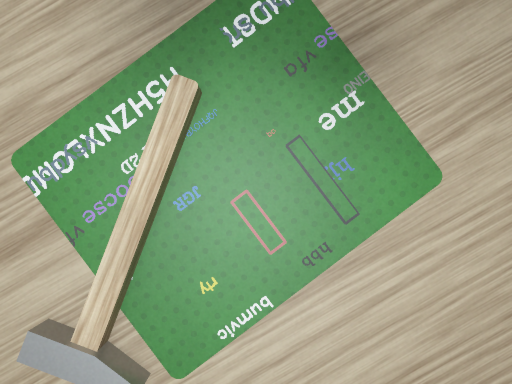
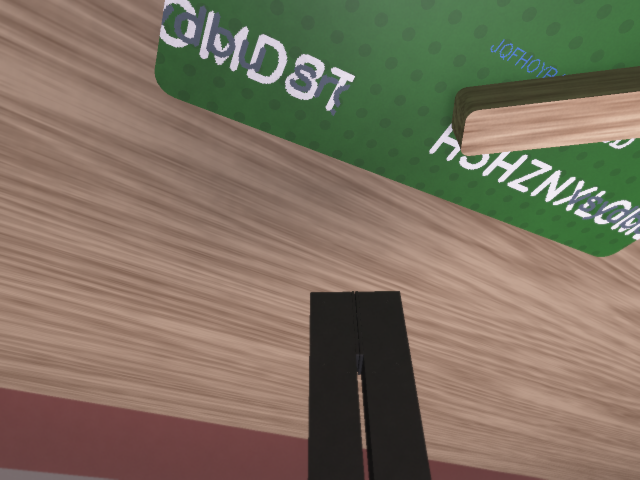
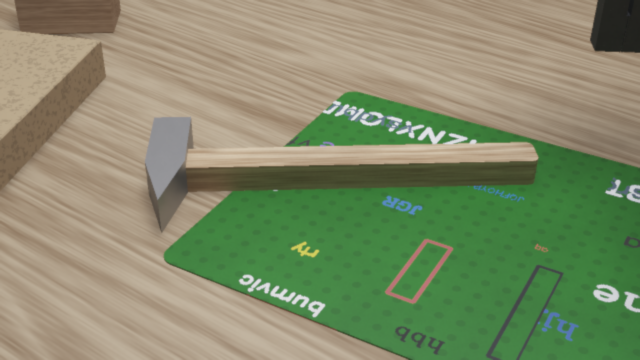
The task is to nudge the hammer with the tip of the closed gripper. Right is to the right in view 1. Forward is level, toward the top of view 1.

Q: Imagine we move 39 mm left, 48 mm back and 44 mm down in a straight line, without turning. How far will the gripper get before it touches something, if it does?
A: All the way
